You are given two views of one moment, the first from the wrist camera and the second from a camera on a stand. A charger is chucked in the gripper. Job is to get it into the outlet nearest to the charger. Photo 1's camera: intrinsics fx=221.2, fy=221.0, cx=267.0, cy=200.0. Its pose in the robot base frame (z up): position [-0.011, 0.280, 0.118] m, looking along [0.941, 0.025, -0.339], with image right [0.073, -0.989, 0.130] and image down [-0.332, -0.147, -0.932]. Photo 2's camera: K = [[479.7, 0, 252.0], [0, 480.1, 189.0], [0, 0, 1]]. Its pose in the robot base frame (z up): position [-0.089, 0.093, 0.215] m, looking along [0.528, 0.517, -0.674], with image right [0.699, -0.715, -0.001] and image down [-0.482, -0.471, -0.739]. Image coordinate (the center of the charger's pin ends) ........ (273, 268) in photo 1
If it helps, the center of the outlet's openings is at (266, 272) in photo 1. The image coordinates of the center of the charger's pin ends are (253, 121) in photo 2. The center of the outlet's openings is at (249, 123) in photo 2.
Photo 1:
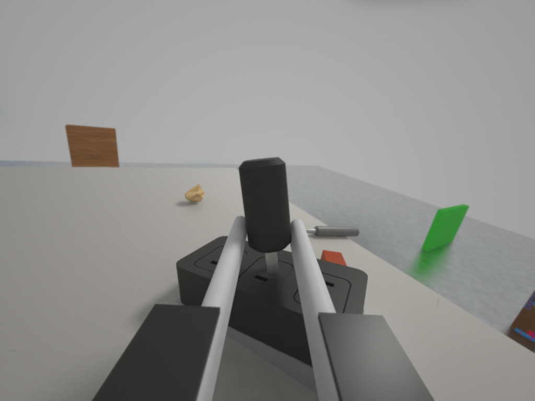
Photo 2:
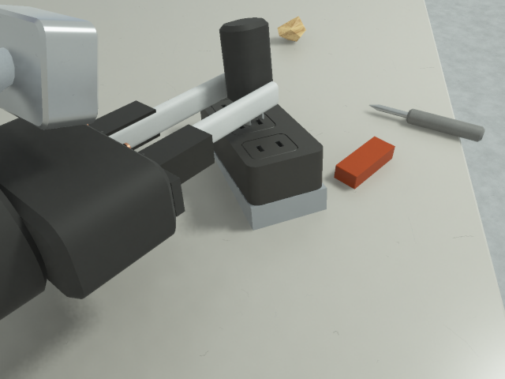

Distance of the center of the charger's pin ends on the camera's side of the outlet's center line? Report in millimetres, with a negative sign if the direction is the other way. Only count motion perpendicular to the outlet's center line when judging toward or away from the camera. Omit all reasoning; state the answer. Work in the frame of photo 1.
0.5
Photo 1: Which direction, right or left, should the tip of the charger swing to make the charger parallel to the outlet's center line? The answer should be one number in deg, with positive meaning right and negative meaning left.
-6
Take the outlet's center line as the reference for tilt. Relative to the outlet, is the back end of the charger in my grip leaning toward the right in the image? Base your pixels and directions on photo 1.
No
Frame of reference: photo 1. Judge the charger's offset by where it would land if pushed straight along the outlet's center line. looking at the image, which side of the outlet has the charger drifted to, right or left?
right
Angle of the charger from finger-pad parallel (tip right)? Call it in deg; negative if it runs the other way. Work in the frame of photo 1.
9
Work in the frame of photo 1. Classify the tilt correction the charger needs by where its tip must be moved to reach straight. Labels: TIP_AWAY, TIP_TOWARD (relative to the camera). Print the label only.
TIP_AWAY
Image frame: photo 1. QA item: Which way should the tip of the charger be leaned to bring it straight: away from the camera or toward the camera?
The tip should be leaned 3° away from the camera.
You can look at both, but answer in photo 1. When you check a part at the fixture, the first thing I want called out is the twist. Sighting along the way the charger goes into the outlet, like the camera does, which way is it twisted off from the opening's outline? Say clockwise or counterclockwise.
counterclockwise
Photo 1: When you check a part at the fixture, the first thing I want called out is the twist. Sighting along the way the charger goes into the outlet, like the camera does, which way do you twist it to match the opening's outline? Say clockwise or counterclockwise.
clockwise
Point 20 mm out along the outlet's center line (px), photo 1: (266, 240)
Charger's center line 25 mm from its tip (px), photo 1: (268, 227)
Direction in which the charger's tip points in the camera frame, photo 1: [0.10, 0.97, 0.22]
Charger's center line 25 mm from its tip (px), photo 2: (249, 84)
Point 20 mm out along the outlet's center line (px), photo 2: (248, 95)
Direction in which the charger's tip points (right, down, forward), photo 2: [0.09, 0.88, 0.47]
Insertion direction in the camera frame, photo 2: [0.05, 0.82, 0.57]
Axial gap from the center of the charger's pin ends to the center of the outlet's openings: 2.7 mm
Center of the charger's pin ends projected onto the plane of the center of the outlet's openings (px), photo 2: (253, 125)
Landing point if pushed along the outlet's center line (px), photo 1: (273, 272)
